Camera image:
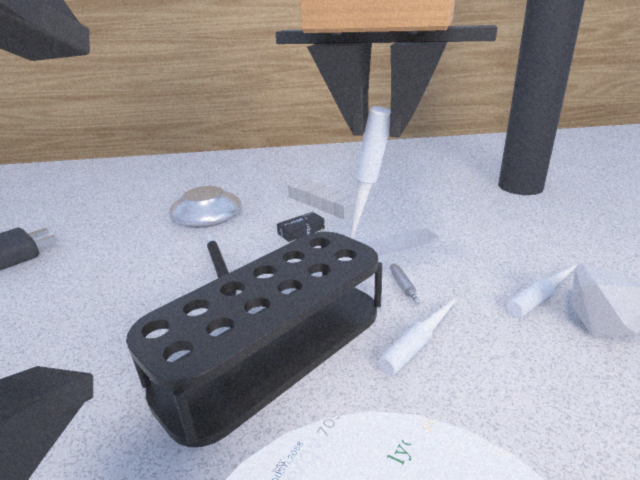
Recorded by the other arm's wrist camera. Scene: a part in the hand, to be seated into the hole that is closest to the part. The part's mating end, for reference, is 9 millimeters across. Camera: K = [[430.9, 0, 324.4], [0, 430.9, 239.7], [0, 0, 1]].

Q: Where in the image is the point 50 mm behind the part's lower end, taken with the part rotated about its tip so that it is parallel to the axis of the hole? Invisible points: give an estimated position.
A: (350,160)
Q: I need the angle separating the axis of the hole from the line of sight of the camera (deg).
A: 59°
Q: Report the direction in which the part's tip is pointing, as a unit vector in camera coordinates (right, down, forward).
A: [-0.17, 0.83, 0.54]
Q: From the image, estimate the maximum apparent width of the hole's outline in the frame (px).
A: 22 px
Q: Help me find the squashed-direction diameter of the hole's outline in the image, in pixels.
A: 11 px
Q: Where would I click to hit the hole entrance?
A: (345,254)
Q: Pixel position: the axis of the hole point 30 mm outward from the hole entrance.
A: (344,212)
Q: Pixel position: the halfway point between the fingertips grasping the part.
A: (378,132)
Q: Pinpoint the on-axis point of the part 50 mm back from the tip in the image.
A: (369,163)
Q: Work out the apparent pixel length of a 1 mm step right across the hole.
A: 1.6
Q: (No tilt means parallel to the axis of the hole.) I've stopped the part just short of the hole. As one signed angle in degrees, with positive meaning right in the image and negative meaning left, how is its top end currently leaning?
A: 12°
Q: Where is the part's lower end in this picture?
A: (351,237)
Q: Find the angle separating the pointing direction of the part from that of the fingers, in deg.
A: 12°
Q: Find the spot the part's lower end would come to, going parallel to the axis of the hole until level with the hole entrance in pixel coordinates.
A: (351,255)
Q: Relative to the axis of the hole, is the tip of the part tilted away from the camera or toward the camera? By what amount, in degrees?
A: Away, 3°
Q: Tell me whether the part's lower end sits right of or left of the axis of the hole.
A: Right
